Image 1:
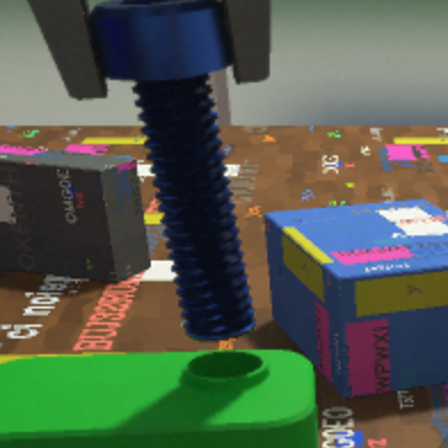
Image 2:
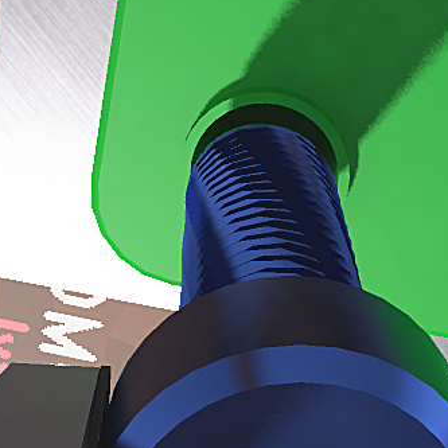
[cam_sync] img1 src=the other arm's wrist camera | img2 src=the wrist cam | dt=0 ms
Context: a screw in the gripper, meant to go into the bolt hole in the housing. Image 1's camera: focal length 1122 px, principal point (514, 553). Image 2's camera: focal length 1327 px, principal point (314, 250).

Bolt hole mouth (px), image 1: (224, 364)
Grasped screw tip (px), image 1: (221, 329)
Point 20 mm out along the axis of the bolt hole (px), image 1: (215, 277)
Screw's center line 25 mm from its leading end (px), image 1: (198, 216)
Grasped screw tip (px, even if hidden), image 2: (260, 191)
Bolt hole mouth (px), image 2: (264, 175)
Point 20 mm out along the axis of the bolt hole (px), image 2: (254, 237)
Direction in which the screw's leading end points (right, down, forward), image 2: [-0.07, -0.36, 0.93]
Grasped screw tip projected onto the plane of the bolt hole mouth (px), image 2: (264, 168)
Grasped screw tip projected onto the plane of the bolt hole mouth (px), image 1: (225, 365)
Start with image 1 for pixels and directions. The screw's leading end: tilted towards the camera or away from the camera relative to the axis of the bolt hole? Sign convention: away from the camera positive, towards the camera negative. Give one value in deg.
0.3
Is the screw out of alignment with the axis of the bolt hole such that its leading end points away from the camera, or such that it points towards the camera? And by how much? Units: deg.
0.3° away
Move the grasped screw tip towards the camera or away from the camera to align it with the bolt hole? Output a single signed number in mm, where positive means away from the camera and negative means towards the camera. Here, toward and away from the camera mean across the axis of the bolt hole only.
0.8
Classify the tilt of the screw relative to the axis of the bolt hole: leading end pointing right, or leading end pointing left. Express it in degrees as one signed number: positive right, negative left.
4.9
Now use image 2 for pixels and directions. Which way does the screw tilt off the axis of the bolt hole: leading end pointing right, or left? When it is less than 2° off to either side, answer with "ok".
Left
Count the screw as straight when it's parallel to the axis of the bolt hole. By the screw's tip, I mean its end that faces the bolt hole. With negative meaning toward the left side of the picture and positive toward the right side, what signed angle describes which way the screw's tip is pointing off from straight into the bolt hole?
-4.9°
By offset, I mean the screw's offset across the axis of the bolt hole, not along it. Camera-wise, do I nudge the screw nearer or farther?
farther
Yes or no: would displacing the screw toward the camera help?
No
